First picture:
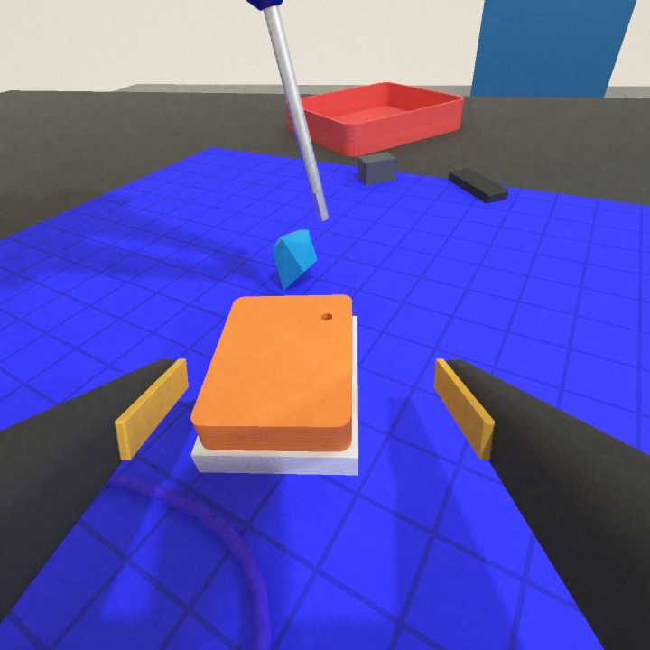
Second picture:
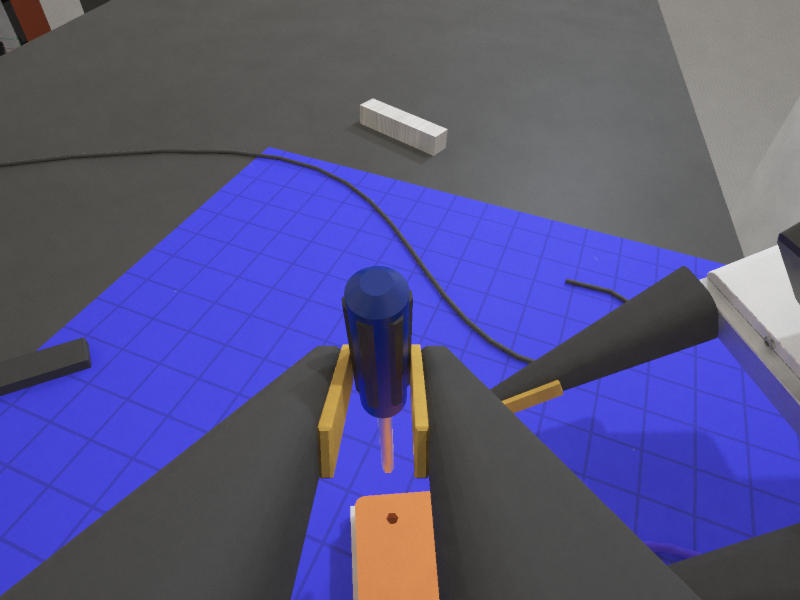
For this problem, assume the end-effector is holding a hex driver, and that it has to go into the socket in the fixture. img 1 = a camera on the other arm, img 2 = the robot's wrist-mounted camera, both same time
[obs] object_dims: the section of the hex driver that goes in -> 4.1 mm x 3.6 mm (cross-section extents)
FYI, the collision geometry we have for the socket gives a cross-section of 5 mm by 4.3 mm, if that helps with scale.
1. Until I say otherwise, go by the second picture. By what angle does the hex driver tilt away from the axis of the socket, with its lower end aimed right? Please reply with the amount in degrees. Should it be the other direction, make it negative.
2
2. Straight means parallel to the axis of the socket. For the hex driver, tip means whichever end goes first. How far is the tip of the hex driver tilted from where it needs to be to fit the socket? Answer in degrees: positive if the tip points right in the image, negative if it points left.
+2°
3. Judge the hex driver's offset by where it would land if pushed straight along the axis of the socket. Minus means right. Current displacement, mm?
2.8 mm
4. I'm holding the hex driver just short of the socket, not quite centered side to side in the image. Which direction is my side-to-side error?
Leftward.
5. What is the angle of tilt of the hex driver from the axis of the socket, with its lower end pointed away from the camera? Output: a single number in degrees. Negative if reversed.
10
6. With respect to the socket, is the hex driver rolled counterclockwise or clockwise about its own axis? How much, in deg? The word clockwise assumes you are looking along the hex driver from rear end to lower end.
clockwise, 5°
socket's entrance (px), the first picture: [326, 316]
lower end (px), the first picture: [323, 219]
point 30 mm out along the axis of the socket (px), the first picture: [321, 250]
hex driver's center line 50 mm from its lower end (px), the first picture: [280, 45]
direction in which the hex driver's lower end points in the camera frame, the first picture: [0.23, 0.78, 0.58]
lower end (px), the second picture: [388, 468]
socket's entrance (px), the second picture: [392, 518]
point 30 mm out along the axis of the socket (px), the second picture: [394, 484]
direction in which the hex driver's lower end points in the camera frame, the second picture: [0.00, 0.56, 0.83]
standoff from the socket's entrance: 40.6 mm
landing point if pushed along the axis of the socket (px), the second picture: [385, 515]
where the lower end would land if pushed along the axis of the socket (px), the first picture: [330, 312]
